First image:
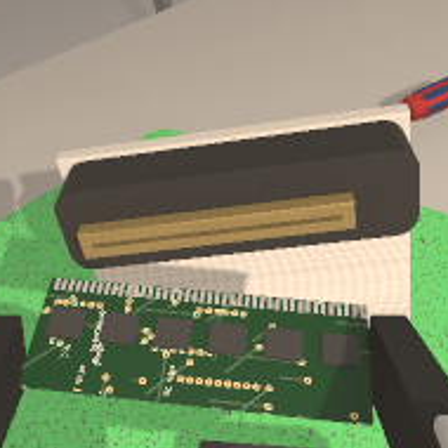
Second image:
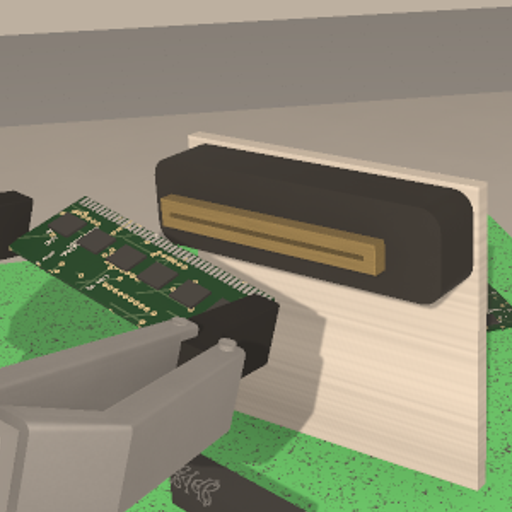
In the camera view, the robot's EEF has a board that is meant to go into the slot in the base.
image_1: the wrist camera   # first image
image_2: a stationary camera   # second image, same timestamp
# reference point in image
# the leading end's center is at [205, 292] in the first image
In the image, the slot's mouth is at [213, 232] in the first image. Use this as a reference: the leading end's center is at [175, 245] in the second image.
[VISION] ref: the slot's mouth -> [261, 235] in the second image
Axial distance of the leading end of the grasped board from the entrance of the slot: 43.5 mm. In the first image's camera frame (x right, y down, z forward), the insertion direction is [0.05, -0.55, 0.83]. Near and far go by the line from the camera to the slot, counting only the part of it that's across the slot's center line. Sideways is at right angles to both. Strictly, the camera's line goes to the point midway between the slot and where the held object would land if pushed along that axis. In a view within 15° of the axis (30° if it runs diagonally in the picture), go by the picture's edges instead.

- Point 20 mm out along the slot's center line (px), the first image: [211, 270]
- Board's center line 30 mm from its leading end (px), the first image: [190, 397]
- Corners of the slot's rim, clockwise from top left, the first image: [96, 243], [336, 215], [337, 220], [98, 248]
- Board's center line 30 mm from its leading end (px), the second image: [101, 297]
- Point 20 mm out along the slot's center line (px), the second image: [224, 254]
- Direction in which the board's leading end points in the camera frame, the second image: [0.61, -0.49, 0.62]
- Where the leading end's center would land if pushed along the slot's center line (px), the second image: [261, 204]
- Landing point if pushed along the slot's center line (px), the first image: [210, 203]
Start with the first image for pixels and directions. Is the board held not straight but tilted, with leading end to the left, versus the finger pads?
No
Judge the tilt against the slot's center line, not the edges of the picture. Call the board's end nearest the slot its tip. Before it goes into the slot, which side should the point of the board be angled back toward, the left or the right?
It should be angled back toward the left.
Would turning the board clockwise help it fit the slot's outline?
No.
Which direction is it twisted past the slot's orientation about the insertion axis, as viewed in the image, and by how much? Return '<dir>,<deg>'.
clockwise,10.1
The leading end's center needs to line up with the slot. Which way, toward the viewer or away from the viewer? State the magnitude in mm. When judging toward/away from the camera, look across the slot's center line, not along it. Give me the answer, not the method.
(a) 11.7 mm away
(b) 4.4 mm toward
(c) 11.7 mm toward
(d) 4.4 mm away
a
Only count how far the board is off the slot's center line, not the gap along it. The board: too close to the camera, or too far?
Too close
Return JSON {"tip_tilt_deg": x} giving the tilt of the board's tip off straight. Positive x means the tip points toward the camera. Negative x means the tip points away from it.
{"tip_tilt_deg": 15.4}
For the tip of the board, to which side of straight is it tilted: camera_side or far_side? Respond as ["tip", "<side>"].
["tip", "camera_side"]
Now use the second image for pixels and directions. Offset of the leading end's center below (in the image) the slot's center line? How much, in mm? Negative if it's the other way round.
-9.6
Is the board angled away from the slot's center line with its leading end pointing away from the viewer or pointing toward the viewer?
Toward
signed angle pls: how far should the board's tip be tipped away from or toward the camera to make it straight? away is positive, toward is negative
+13.2°
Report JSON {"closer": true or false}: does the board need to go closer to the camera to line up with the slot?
{"closer": false}
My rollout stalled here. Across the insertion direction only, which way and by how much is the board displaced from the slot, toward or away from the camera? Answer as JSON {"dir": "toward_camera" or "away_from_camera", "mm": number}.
{"dir": "toward_camera", "mm": 6.7}
